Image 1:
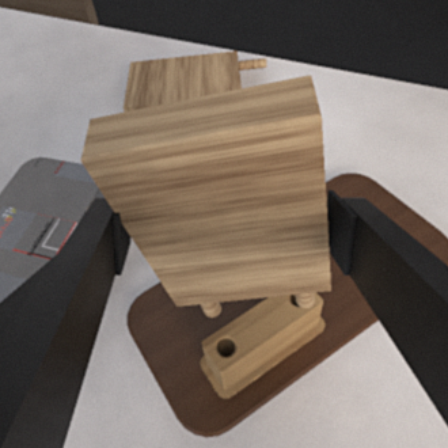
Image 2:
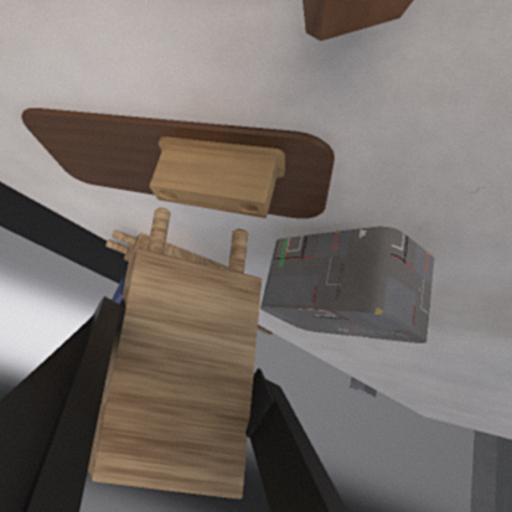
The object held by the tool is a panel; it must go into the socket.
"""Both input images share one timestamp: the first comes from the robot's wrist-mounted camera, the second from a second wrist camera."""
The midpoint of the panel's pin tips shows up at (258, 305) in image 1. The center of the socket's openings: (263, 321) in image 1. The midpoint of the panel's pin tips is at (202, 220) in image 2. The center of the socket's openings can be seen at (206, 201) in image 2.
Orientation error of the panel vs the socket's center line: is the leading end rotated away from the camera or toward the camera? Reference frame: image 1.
away

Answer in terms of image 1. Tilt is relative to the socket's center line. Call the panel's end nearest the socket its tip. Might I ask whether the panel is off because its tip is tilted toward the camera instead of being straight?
No

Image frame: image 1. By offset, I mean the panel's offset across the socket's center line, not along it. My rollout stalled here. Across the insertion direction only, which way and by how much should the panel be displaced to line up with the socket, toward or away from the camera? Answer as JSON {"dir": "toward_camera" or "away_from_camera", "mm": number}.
{"dir": "toward_camera", "mm": 2.2}

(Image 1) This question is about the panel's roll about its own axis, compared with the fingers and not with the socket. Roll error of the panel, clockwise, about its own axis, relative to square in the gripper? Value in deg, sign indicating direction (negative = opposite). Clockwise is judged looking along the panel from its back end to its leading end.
1

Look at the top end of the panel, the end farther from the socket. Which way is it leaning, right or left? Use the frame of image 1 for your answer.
Left

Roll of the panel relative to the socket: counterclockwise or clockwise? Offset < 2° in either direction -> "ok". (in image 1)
clockwise

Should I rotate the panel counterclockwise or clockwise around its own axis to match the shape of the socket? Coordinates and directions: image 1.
counterclockwise
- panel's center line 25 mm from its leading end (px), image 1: (243, 260)
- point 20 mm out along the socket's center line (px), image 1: (263, 287)
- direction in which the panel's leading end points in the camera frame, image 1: [0.26, 0.61, 0.75]
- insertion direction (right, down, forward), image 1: [0.12, 0.65, 0.75]
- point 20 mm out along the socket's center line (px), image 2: (188, 261)
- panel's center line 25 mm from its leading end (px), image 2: (190, 301)
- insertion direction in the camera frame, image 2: [0.30, -0.89, 0.33]
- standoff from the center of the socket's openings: 5.5 mm
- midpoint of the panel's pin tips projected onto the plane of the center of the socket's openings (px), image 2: (207, 205)
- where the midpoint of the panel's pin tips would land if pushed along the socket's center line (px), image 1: (258, 314)
